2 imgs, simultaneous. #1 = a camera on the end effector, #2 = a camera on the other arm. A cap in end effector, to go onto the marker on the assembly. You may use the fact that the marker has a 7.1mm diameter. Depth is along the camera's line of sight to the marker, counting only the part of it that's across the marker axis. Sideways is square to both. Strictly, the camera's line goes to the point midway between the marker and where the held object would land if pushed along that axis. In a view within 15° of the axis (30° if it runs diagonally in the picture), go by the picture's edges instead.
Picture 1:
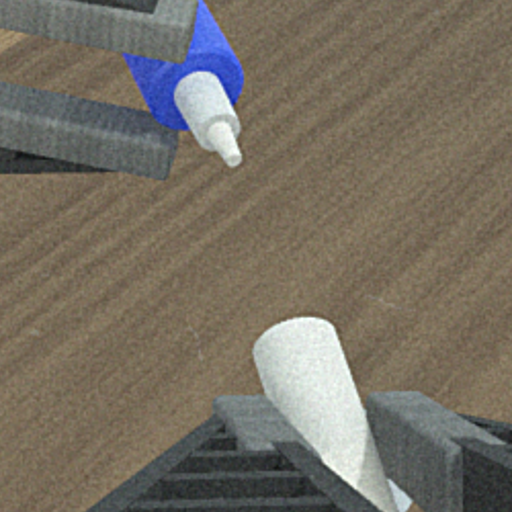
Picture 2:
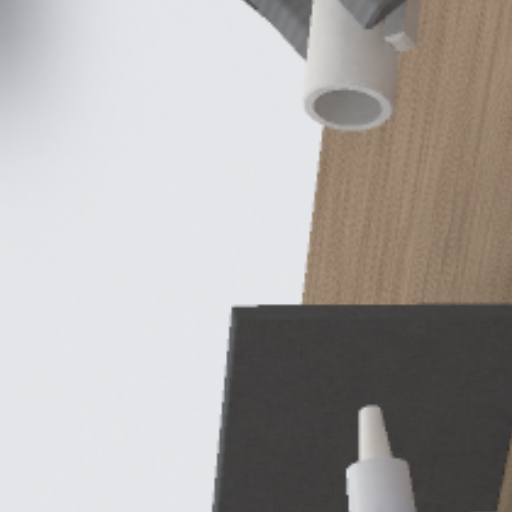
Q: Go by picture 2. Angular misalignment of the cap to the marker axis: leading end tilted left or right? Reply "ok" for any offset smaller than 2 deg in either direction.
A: Left
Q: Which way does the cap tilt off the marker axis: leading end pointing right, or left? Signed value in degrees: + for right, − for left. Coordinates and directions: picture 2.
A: -11
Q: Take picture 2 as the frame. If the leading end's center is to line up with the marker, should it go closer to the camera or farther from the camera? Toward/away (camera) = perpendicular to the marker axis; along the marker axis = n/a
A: Farther
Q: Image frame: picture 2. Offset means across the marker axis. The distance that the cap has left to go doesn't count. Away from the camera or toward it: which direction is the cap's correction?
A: Away from the camera.
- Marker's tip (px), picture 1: x=234, y=160
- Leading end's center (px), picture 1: x=293, y=341
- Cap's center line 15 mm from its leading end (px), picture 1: x=328, y=446
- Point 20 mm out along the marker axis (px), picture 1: x=284, y=253
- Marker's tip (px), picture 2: x=370, y=410
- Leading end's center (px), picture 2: x=347, y=108
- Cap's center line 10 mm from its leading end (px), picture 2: x=355, y=31
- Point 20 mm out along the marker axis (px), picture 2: x=350, y=243
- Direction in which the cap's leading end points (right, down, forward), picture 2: [-0.13, 0.92, -0.36]
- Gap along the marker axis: 35 mm
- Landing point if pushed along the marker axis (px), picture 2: x=382, y=392
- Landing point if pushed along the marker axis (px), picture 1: x=204, y=167
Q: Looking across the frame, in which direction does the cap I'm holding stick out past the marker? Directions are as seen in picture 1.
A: To the left.
